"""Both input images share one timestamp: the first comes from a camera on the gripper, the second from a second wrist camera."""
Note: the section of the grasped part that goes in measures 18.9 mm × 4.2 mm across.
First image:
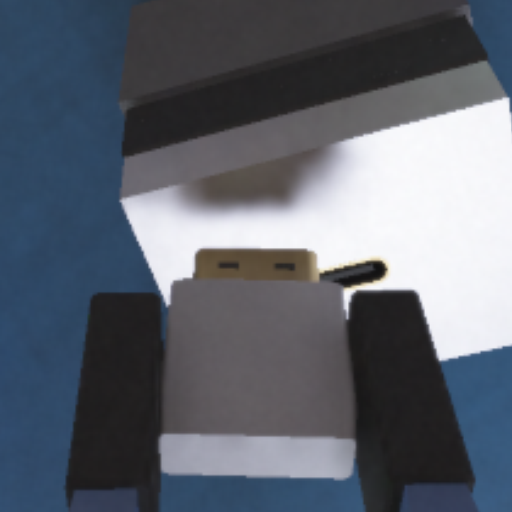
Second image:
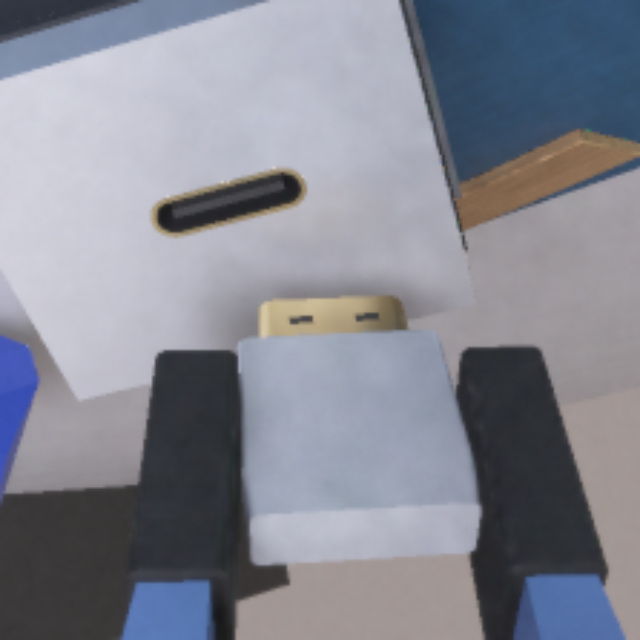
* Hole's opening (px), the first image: (329, 281)
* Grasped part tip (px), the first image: (256, 257)
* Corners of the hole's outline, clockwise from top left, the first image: (270, 283), (383, 256), (389, 278), (277, 304)
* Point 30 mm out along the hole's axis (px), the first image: (355, 418)
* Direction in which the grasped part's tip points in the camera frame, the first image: [0.03, -0.61, 0.79]
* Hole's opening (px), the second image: (227, 203)
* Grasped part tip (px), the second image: (330, 309)
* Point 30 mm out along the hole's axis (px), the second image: (217, 356)
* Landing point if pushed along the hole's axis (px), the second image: (328, 273)
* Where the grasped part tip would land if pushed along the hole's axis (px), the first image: (253, 226)

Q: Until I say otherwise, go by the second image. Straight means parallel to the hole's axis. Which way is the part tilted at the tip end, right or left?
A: Left

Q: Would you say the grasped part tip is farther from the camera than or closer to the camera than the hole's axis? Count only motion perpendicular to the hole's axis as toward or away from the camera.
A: Farther

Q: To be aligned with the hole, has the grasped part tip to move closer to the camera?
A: Yes

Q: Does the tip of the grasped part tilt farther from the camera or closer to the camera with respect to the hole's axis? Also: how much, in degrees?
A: 1 degree farther

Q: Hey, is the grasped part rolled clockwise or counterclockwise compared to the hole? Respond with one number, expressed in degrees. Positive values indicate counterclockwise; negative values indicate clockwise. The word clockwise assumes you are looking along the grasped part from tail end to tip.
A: -17

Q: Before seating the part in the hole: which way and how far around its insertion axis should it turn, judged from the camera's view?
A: counterclockwise 17°
